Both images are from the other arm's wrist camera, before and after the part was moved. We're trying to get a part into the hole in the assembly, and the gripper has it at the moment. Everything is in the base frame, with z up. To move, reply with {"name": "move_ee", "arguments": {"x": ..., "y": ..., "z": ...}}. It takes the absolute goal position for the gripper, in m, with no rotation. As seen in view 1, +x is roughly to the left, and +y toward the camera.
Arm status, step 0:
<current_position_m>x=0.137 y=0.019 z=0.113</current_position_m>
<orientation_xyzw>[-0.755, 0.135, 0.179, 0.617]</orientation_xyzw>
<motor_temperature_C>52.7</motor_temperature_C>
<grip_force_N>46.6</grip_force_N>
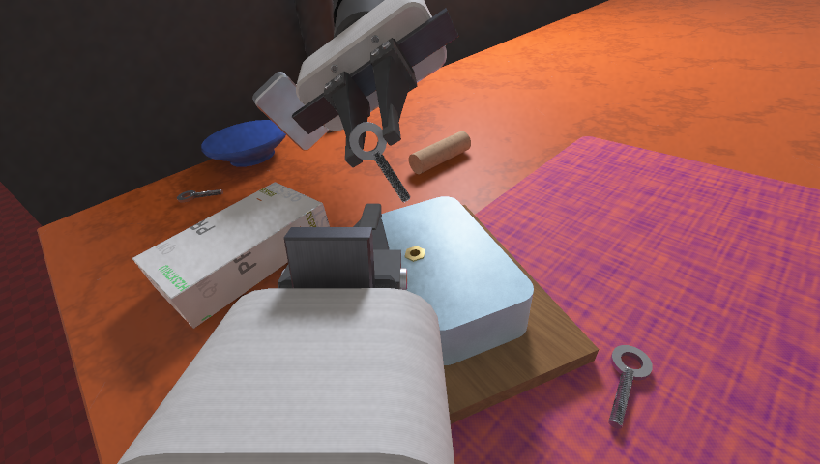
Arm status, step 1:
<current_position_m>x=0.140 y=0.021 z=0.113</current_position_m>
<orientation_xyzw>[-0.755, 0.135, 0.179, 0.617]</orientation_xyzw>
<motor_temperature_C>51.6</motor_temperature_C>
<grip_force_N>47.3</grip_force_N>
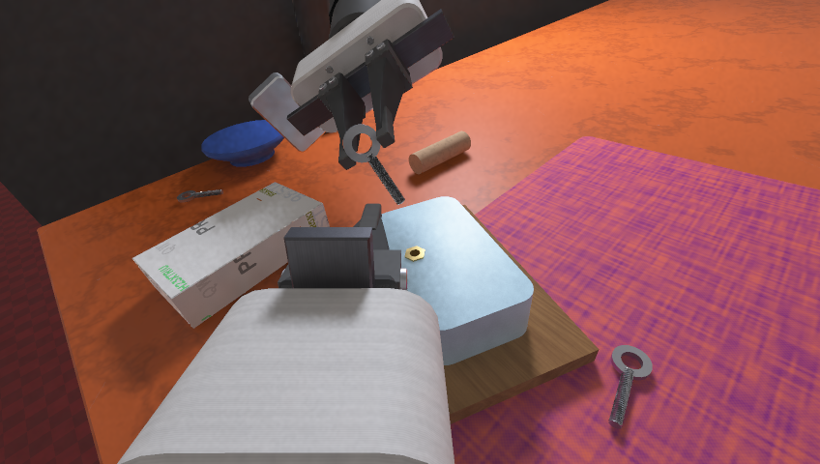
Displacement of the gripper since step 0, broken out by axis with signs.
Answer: x=0.003 y=0.002 z=0.000
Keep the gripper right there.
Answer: {"name": "move_ee", "arguments": {"x": 0.140, "y": 0.021, "z": 0.113}}
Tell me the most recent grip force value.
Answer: 47.3 N
